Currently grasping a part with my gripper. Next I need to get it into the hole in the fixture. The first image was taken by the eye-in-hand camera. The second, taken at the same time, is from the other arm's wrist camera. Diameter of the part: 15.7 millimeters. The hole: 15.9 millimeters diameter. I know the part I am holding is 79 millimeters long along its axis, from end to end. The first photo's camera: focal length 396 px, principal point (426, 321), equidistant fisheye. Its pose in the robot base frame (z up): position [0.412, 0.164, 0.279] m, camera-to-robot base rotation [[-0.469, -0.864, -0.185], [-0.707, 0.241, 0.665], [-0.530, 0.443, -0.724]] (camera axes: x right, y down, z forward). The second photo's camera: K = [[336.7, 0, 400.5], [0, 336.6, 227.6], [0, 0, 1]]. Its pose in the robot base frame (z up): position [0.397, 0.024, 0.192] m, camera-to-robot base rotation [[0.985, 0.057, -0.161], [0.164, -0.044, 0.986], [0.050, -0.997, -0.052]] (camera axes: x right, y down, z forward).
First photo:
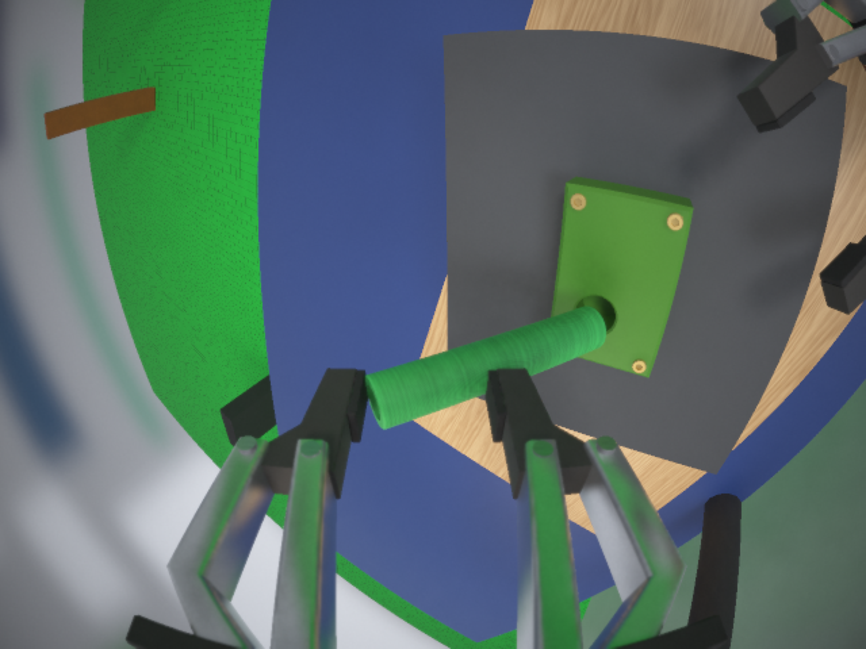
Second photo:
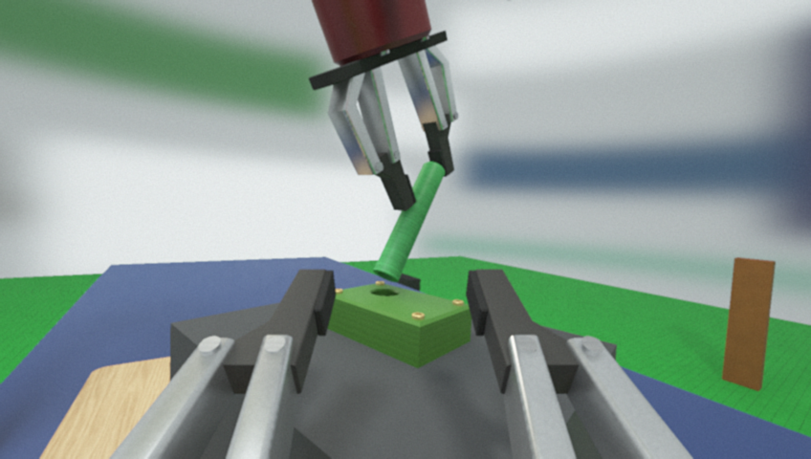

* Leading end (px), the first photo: (590, 327)
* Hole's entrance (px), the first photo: (594, 315)
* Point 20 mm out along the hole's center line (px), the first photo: (583, 342)
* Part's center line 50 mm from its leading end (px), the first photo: (469, 371)
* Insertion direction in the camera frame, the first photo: [0.53, -0.44, 0.72]
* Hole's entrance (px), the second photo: (384, 292)
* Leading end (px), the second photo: (385, 276)
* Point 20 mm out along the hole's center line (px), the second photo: (386, 257)
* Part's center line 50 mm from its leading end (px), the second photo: (417, 205)
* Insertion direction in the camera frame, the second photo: [-0.05, 1.00, 0.05]
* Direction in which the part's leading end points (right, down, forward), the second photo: [-0.39, 0.84, -0.38]
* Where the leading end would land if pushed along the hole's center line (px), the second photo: (384, 292)
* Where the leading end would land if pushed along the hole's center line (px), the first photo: (595, 316)

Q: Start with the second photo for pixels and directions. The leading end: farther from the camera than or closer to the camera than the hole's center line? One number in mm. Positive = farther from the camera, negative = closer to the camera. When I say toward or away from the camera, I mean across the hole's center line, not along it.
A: 0.0

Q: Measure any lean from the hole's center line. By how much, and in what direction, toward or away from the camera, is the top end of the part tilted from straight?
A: 26° away from the camera

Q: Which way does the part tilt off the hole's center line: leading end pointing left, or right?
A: Left
